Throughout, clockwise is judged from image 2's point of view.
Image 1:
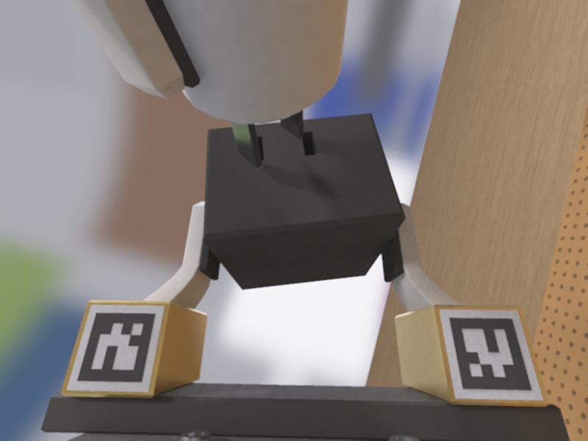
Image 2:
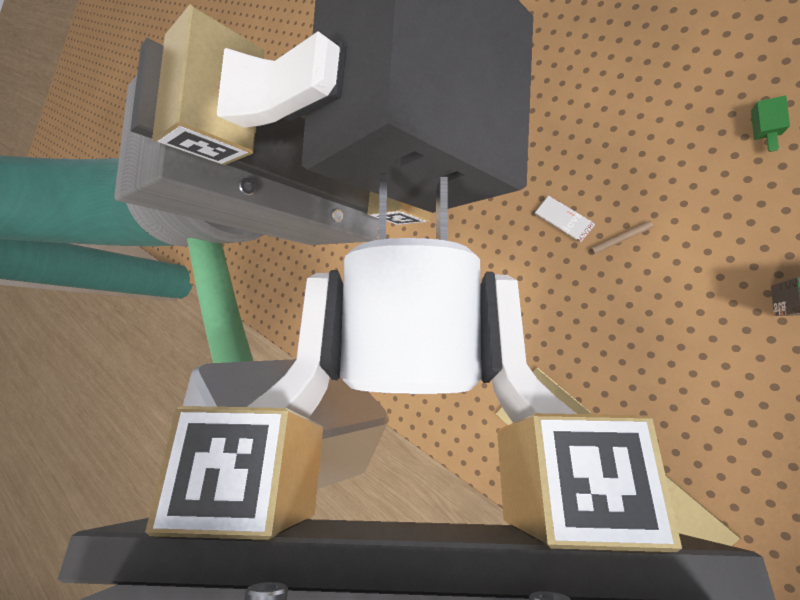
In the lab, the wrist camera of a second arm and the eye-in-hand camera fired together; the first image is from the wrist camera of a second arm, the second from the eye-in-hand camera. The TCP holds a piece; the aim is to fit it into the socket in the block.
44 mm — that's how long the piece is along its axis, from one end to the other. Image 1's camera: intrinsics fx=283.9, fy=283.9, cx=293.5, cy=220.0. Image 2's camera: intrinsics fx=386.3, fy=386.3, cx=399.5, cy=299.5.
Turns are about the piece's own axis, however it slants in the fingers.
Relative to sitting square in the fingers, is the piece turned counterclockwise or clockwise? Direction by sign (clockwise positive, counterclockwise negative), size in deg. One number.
5
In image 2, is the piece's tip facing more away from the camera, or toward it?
away
